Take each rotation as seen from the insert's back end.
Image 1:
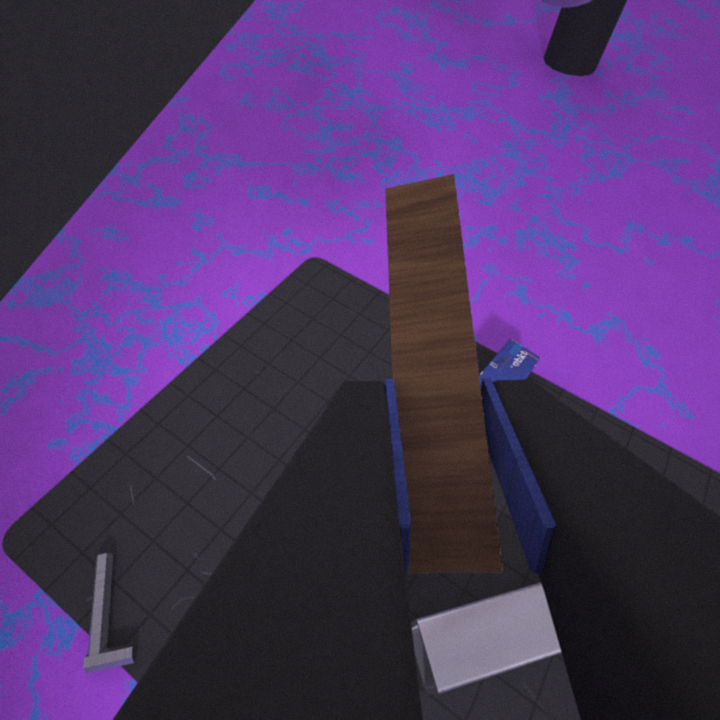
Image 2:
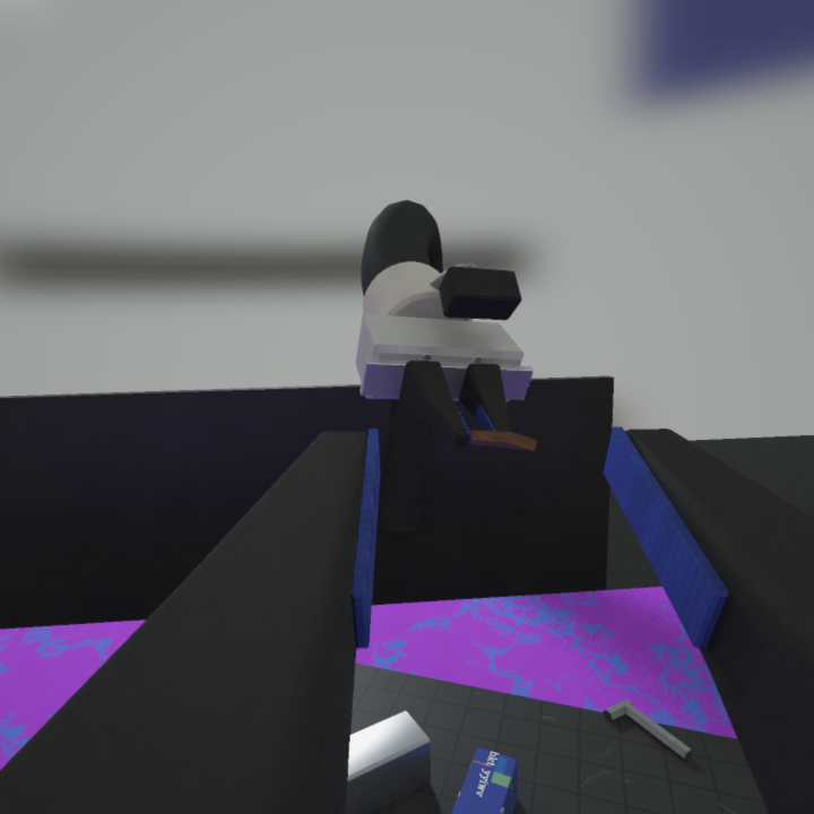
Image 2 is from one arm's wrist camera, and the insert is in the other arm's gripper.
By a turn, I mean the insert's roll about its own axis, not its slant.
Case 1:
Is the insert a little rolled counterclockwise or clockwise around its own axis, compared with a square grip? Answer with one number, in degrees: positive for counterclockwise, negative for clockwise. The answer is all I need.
15

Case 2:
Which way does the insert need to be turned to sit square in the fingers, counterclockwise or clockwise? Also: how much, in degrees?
Clockwise, 15 degrees
